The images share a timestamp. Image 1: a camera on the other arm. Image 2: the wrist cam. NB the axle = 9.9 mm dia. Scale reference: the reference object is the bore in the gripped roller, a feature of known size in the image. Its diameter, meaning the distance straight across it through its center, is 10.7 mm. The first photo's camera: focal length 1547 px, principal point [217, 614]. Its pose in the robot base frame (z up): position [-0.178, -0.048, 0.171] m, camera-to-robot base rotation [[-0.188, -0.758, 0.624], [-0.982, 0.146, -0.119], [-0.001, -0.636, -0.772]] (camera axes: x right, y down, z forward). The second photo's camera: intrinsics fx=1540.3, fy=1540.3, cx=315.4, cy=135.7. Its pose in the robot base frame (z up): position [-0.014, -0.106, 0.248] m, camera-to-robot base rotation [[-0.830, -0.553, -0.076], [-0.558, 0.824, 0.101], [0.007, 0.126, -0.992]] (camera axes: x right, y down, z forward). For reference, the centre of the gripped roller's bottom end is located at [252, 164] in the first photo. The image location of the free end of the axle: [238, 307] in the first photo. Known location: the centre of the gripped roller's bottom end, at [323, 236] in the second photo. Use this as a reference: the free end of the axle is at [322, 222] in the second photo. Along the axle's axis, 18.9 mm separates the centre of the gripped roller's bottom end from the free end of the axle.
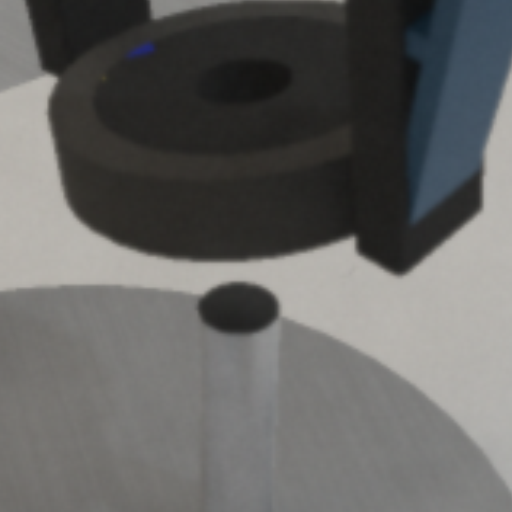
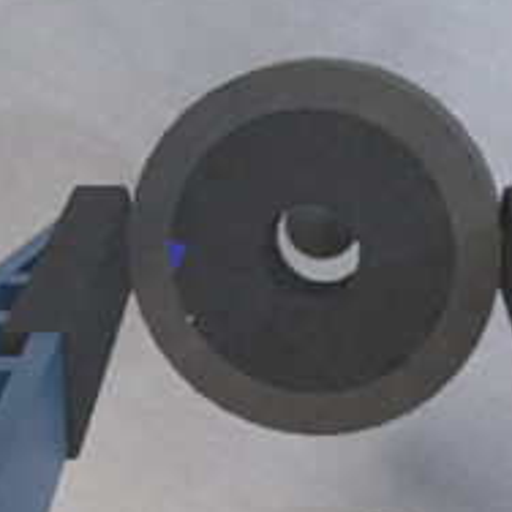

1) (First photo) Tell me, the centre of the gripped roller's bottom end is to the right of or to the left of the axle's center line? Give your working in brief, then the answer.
Leading end at [252, 164], axle at [238, 307]
Gap along the axis ≈ 18.9 mm
Pushed straight on, it lands at [249, 300]
Its miss has a component of 10.5 px to the right
Scale that way ≈ 8.38 px/mm
Offset = 10.5 / 8.38 = 1.3 mm
Final answer: Right

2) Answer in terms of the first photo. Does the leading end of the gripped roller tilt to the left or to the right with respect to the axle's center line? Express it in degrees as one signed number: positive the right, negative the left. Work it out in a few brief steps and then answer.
Leading end at [252, 164]
10 mm back along its center line: [242, 77]
If it were straight, that would be at [253, 82]
The difference has a component of 11.0 px to the left
At about 9.48 px/mm, that's 11.0 / 9.48 = 1.2 mm
Its tail end leans asin(1.2 / 10) = 7° that way, so its leading end points to the right
Final answer: +7

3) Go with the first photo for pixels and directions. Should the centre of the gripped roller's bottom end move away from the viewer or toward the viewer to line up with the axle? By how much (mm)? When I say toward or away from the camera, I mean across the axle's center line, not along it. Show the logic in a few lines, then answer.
Leading end at [252, 164], axle at [238, 307]
Gap along the axis ≈ 18.9 mm
Pushed straight on, it lands at [249, 300]
Its miss has a component of 7.7 px away from the viewer
Scale that way ≈ 5.4 px/mm
Offset = 7.7 / 5.4 = 1.4 mm
Final answer: Toward, 1.4 mm

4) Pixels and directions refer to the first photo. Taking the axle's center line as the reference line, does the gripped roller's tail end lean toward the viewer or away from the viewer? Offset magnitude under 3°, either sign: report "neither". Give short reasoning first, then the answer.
Leading end at [252, 164]
10 mm back along its center line: [242, 77]
If it were straight, that would be at [253, 82]
The difference has a component of 6.0 px away from the viewer
At about 5.24 px/mm, that's 6.0 / 5.24 = 1.1 mm
Its tail end leans asin(1.1 / 10) = 6° that way, so its leading end points toward the viewer
Final answer: Away
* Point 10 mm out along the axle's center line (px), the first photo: [239, 238]
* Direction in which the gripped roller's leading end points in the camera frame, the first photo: [0.11, 0.72, 0.69]
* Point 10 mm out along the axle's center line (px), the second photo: [323, 237]
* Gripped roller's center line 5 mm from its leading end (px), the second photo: [316, 244]
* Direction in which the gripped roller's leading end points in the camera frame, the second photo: [0.16, -0.12, 0.98]
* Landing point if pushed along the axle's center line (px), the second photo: [321, 208]

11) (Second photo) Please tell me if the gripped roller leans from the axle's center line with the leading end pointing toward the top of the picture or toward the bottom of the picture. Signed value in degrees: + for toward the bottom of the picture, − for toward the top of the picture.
0
